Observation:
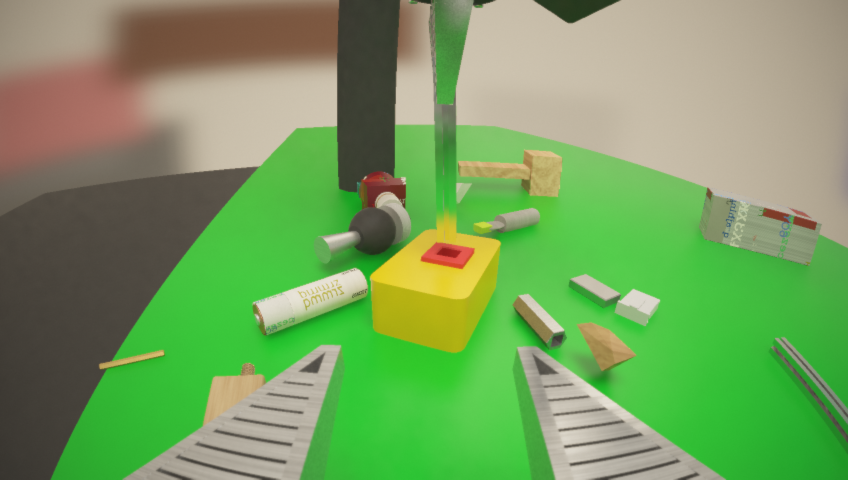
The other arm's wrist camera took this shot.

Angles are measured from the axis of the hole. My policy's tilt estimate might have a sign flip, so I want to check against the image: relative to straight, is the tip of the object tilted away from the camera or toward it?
The tip is tilted away from the camera.

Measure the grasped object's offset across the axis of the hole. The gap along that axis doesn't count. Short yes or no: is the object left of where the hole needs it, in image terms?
Yes

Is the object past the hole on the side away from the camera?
No

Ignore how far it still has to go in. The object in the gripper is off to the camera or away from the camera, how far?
To the camera, 2.2 mm.

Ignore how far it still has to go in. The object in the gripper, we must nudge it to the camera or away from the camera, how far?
Away from the camera, 2.2 mm.

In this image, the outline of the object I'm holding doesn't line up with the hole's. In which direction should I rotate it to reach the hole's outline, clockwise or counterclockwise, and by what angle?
Clockwise, 17.4°.

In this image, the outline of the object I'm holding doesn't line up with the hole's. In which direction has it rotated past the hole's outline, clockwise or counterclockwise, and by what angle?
Counterclockwise, 17.4°.

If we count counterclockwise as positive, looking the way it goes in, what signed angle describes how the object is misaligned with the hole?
17.4°

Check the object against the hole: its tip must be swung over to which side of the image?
Left

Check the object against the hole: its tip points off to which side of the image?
Right

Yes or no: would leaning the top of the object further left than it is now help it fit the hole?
no
